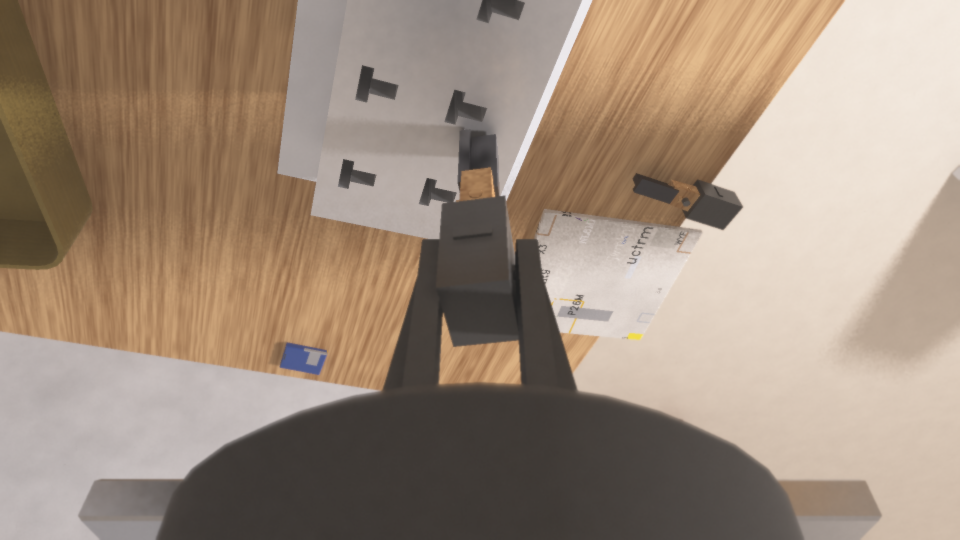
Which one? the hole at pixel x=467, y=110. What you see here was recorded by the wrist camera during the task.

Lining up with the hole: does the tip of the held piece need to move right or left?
Left
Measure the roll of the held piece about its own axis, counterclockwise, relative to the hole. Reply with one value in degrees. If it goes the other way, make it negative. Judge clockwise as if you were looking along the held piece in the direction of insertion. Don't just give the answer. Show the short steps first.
Across its tip, its midline runs from (463, 144) to (496, 140)
Matched to the hole, that would run from (464, 137) to (495, 146)
So it's rolled about 27° counterclockwise
Answer: 27
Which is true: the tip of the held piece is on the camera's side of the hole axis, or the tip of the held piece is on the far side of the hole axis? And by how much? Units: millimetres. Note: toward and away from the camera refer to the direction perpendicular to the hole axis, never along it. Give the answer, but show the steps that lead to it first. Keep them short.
Tip at (479, 142), hole at (467, 110)
Gap along the axis ≈ 0.8 mm
Pushed straight in, it lands at (479, 140)
Its miss has a component of 30.9 px away from the camera
Scale that way ≈ 3.48 px/mm
Offset = 30.9 / 3.48 = 8.9 mm
Answer: Far side, 8.9 mm
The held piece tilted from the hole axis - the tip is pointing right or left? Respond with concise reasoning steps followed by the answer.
Tip at (479, 142)
50 mm back along its center line: (479, 279)
If it were straight, that would be at (493, 278)
The difference has a component of 14.3 px left
At about 5.02 px/mm, that's 14.3 / 5.02 = 2.8 mm
Its rear end leans asin(2.8 / 50) = 3° that way, so its tip points right
Answer: Right
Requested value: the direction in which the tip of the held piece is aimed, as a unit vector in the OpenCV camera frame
[0.00, -0.70, 0.72]
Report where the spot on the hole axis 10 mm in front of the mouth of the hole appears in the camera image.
(468, 132)
